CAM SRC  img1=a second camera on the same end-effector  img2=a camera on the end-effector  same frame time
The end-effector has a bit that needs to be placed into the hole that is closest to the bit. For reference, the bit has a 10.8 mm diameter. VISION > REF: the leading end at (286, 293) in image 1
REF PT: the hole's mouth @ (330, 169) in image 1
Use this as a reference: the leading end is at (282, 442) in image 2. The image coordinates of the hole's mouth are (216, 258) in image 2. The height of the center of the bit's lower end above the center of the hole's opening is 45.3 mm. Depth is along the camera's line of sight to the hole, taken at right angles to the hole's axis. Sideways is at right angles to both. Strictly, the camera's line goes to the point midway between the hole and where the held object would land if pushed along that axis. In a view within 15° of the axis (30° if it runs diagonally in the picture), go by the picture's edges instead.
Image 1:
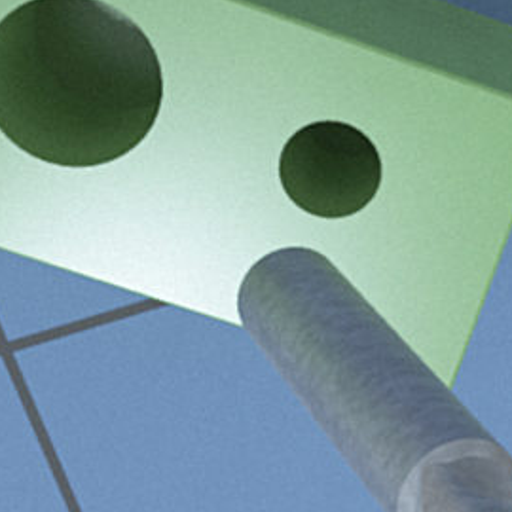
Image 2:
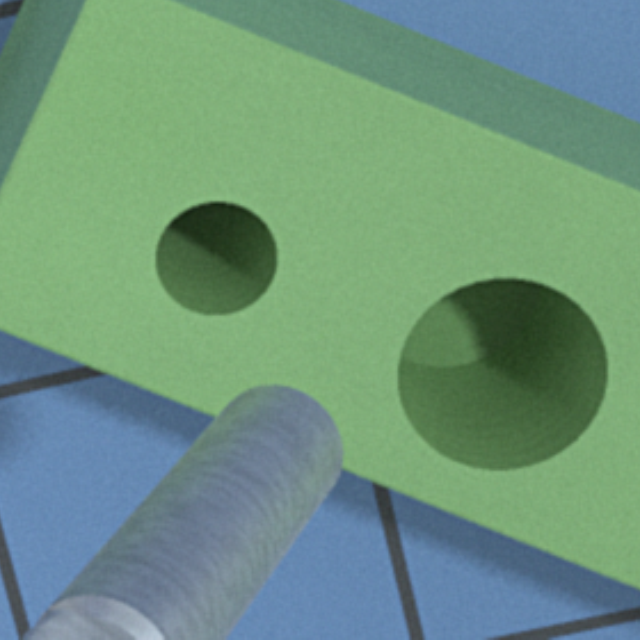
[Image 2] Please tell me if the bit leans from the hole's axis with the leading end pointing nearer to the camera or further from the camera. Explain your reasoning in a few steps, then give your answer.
Leading end at (282, 442)
30 mm back along its center line: (181, 570)
If it were straight, that would be at (341, 609)
The difference has a component of 69.2 px nearer to the camera
At about 12.45 px/mm, that's 69.2 / 12.45 = 5.6 mm
Its tail end leans asin(5.6 / 30) = 11° that way, so its leading end points further from the camera
Answer: Further
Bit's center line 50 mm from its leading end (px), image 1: (464, 504)
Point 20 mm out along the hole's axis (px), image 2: (242, 331)
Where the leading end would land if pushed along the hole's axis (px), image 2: (217, 259)
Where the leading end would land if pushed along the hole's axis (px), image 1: (329, 169)
